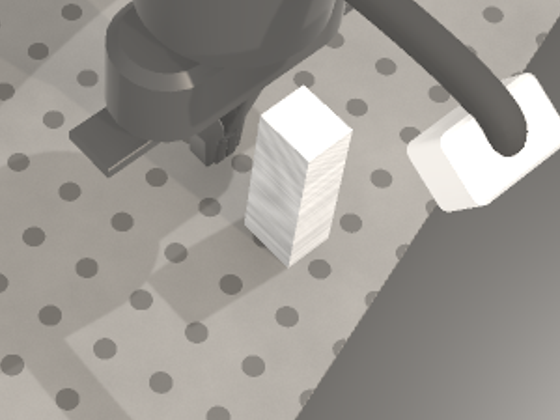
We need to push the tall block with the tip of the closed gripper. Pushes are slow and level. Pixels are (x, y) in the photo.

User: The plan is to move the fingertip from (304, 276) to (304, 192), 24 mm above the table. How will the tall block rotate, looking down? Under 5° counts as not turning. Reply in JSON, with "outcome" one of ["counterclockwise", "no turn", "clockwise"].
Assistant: {"outcome": "counterclockwise"}
